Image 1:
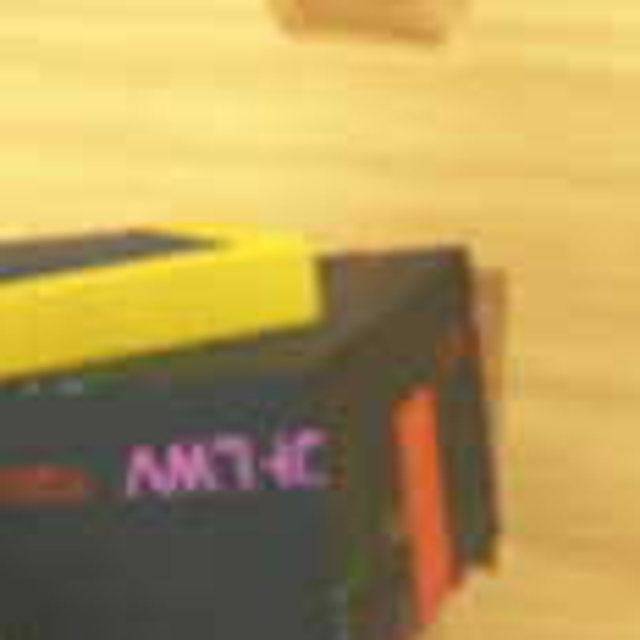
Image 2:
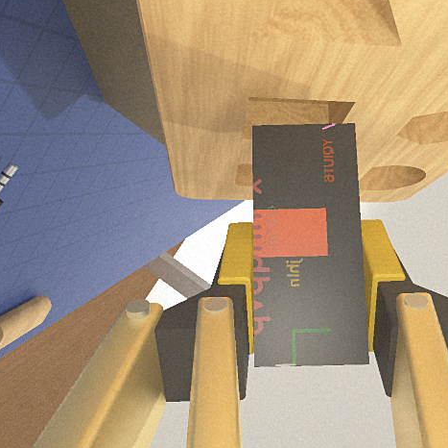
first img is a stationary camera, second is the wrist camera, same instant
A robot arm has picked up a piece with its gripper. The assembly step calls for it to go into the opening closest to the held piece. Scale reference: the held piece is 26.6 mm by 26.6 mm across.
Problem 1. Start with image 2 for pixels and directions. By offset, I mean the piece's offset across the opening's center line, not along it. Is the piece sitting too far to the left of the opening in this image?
No
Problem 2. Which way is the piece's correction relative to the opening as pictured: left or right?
Left
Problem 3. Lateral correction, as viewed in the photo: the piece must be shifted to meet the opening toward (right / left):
Left
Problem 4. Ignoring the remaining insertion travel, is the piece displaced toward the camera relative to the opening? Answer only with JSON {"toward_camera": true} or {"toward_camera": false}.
{"toward_camera": false}
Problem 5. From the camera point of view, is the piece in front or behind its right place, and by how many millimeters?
Behind, 1 mm
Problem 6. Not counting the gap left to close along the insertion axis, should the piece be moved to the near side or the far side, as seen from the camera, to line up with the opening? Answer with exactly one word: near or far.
near
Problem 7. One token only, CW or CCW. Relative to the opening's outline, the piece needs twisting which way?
CW
